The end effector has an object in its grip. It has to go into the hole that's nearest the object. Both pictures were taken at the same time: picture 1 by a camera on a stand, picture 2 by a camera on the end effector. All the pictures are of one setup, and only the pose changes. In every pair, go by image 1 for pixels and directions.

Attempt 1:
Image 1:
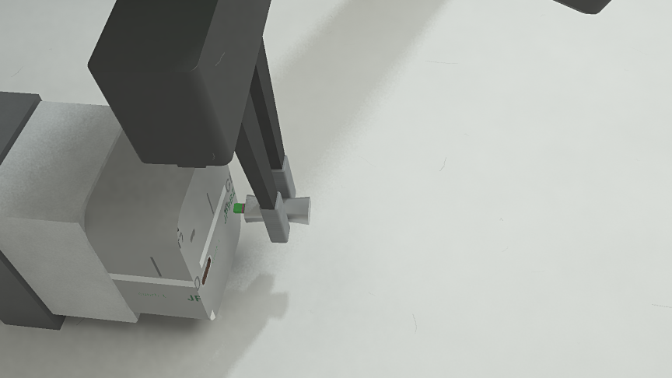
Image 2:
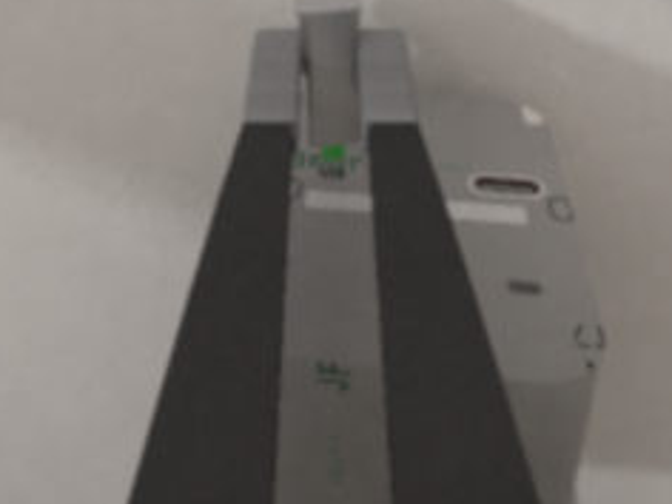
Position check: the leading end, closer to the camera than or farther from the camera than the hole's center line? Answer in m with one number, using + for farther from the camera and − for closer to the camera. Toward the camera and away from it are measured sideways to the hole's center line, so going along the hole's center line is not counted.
-0.0001

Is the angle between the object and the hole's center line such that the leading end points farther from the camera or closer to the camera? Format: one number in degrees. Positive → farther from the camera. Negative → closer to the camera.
-2

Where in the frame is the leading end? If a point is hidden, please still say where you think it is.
(234,208)

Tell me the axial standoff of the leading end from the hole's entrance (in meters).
0.0040 m

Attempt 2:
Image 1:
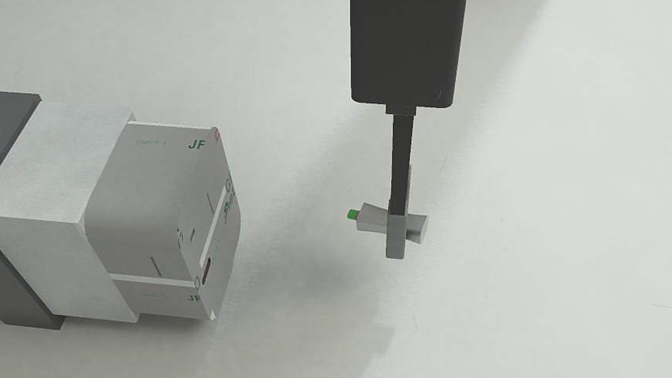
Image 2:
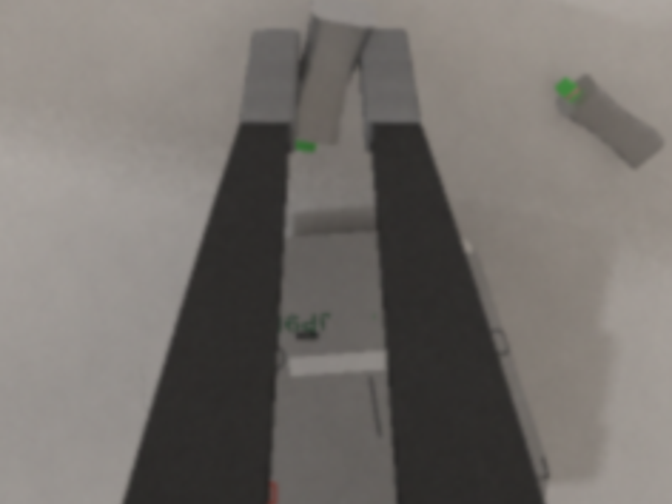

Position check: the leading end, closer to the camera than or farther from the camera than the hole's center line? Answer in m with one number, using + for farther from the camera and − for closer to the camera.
-0.0023

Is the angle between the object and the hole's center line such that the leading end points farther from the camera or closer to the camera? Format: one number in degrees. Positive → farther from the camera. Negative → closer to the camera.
12

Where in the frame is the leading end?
(348,213)

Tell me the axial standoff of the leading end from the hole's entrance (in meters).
0.0588 m

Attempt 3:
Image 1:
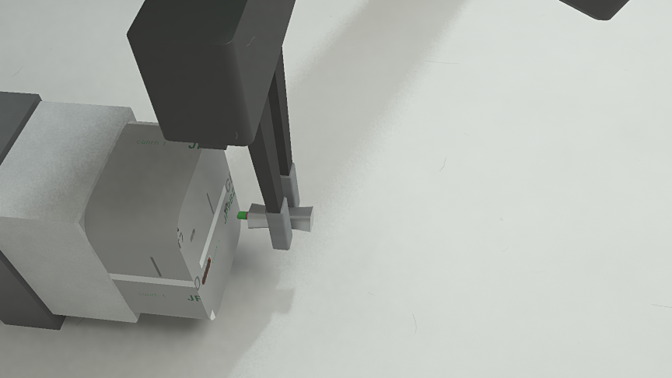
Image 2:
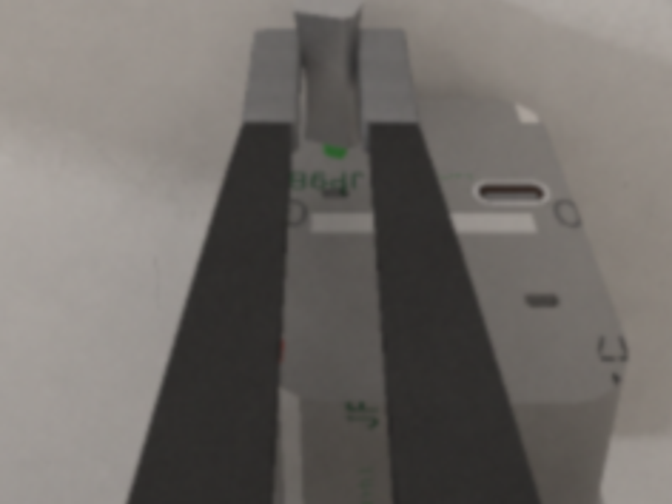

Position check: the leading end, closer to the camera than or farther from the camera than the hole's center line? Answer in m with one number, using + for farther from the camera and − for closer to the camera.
0.0046

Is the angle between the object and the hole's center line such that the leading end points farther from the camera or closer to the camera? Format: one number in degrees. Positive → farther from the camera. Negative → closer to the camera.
-1

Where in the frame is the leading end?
(238,215)

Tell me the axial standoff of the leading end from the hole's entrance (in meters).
0.0049 m
